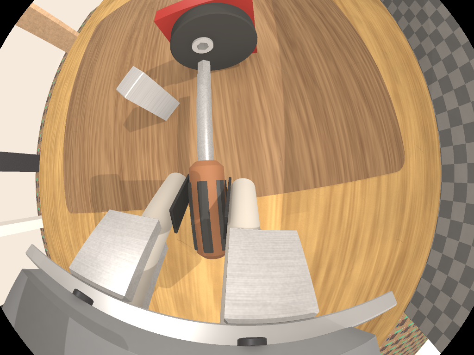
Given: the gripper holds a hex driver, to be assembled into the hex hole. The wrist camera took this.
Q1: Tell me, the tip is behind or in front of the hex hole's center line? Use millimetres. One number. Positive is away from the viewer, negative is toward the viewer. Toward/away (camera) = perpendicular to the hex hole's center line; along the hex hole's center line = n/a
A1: 0.0
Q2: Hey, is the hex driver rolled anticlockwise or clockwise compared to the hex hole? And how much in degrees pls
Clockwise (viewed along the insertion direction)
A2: Hard to tell from this view: probably between 22.0 degrees clockwise and 7.0 degrees anticlockwise. I'd look again from closer, or from another side.
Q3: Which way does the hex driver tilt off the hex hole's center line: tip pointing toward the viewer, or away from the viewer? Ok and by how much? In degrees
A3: 1.4 degrees away
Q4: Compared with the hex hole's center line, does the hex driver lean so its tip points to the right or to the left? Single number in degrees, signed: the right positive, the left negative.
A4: 4.4
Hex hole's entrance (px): (202, 46)
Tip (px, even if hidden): (204, 63)
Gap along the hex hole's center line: 17.1 mm
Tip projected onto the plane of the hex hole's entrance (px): (202, 46)
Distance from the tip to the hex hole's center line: 0.0 mm
